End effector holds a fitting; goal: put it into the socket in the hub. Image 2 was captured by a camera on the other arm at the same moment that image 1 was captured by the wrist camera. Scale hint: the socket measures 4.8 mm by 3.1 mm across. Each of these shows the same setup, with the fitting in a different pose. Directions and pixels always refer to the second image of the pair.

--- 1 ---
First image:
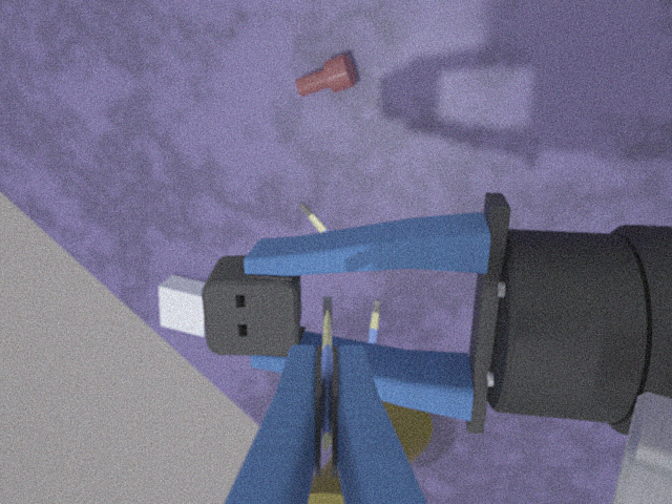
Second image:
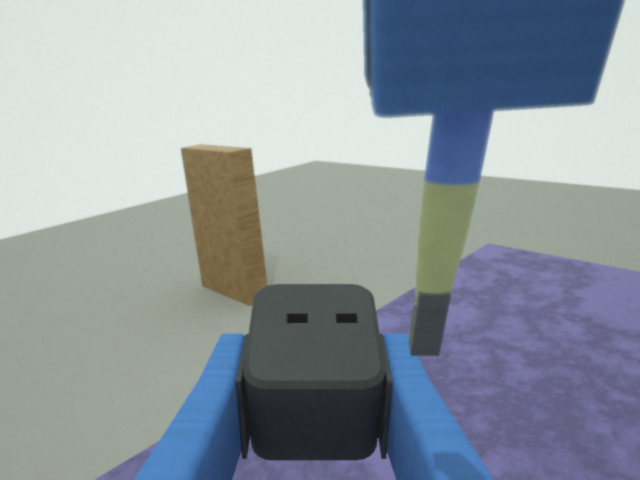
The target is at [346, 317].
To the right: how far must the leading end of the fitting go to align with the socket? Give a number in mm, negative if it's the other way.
-14.8
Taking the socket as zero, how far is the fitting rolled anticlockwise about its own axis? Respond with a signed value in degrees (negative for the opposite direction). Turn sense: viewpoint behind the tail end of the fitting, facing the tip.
-2
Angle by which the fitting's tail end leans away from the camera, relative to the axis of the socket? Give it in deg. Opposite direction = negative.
0
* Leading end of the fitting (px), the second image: [423, 349]

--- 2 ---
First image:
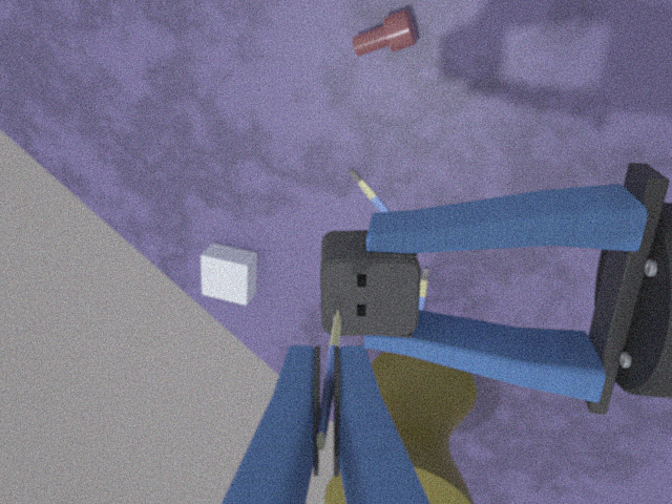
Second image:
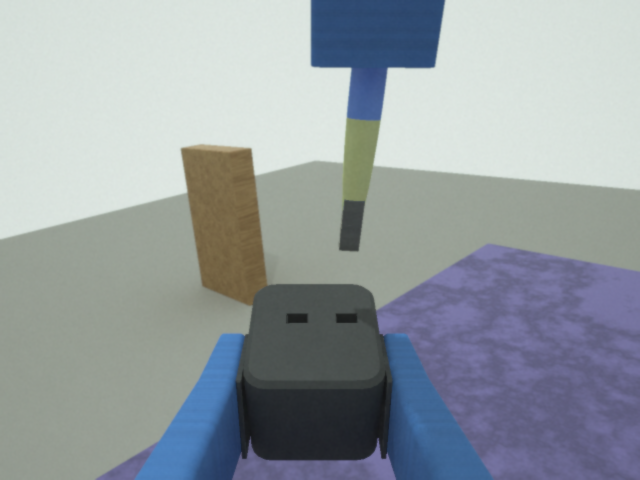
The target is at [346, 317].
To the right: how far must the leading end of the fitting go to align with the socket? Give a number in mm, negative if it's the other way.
0.4
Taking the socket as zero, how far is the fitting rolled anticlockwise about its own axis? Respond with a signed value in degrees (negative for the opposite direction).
-1
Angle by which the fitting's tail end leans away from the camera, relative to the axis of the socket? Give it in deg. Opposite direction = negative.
5
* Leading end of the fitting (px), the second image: [348, 248]

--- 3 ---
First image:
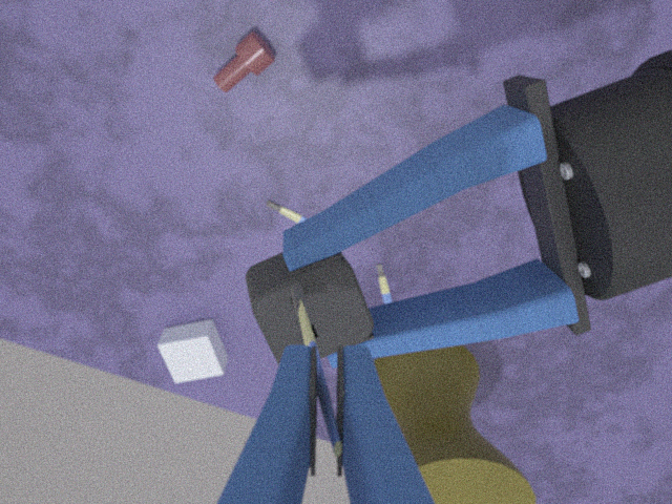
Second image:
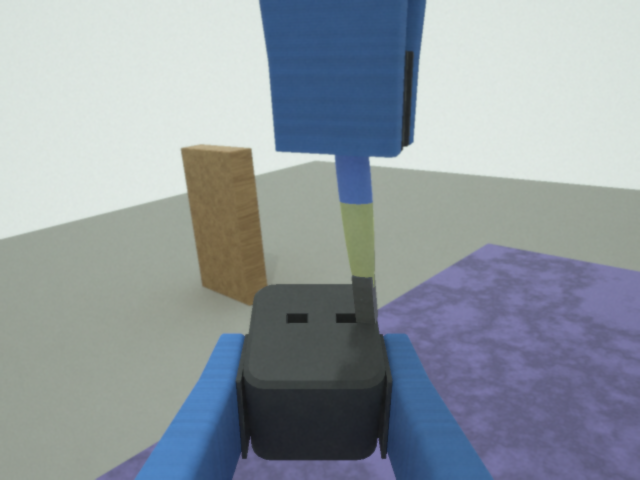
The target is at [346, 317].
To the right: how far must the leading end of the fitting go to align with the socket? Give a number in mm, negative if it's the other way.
-4.8
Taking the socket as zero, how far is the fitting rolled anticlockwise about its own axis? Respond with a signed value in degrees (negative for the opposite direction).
-21
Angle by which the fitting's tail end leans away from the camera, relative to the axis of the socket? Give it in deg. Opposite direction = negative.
4
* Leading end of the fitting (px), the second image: [367, 319]

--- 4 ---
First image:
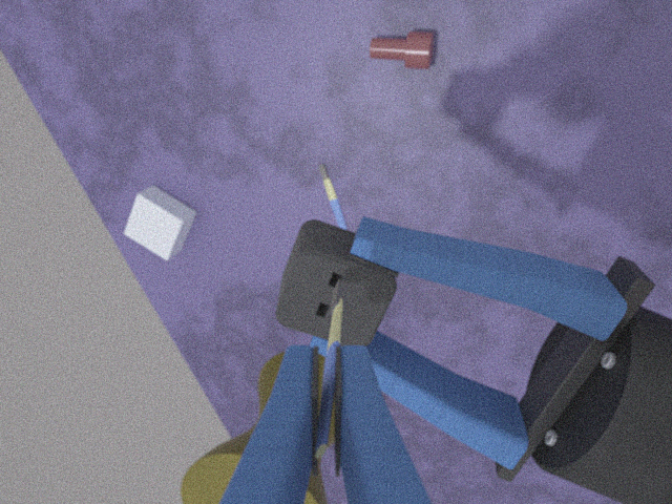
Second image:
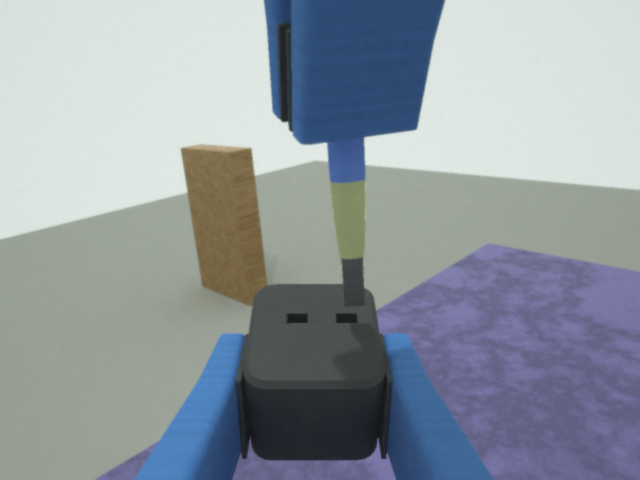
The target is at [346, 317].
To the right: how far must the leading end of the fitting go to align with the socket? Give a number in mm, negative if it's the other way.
-1.6
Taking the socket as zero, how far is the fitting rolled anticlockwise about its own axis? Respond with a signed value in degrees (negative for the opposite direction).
-1
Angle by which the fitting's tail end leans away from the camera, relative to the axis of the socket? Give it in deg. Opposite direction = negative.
3
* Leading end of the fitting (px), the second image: [354, 302]

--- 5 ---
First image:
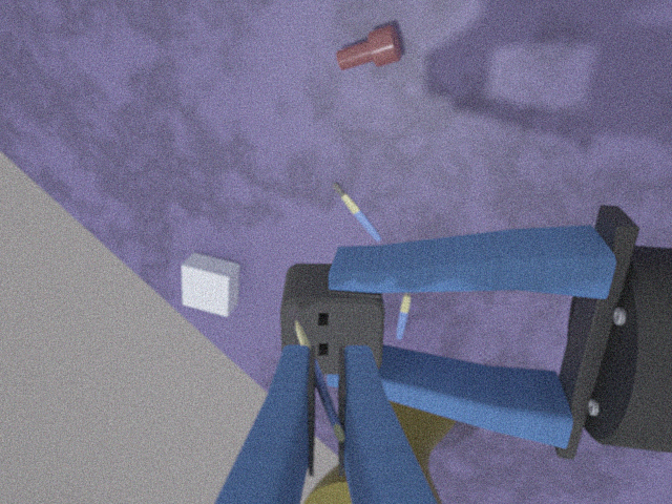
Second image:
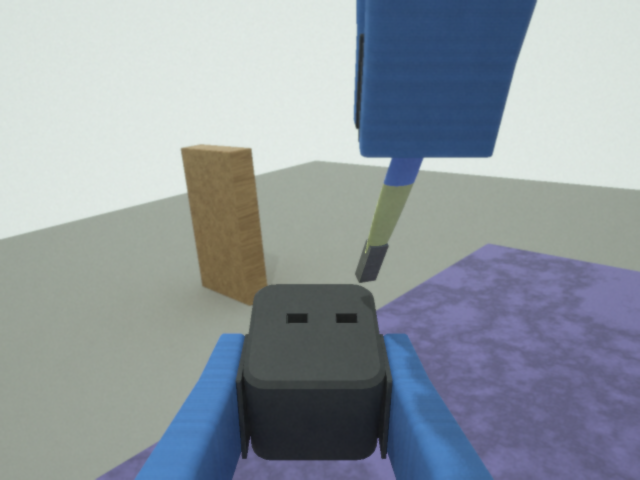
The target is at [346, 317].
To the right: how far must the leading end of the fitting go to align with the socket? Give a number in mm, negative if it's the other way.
-3.8
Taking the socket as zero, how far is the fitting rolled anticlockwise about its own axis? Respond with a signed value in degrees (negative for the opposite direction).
19
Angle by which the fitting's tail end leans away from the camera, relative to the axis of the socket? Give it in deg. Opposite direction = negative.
-11
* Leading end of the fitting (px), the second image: [365, 277]

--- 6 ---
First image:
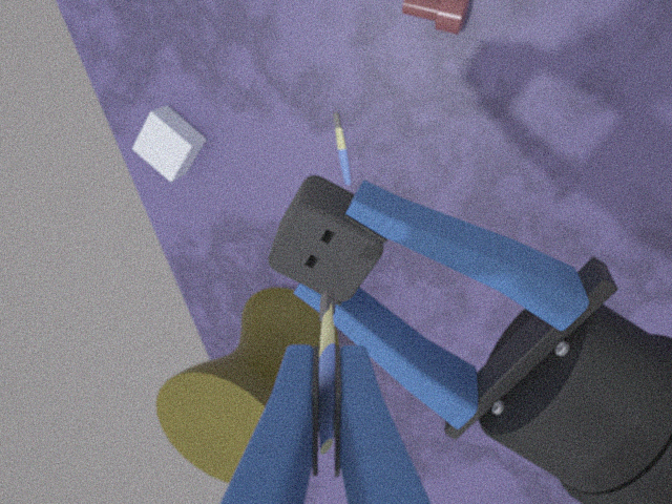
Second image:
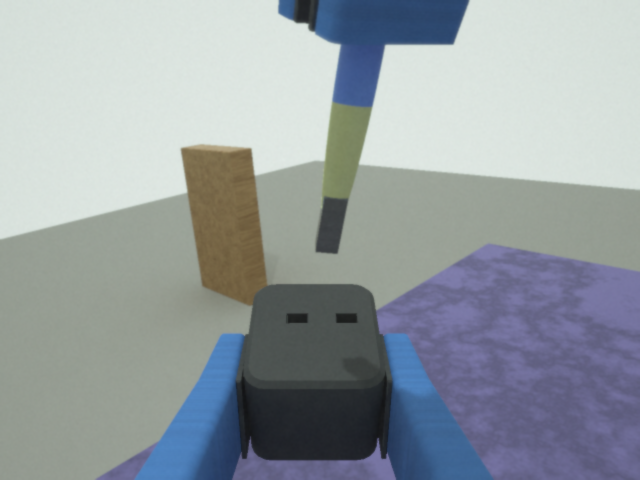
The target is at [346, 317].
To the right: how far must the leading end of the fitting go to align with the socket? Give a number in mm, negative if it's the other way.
4.9
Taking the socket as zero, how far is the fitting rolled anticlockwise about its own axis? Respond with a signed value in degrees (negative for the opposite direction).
2
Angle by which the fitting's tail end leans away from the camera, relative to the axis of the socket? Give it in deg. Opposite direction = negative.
0
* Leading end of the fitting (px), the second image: [326, 249]
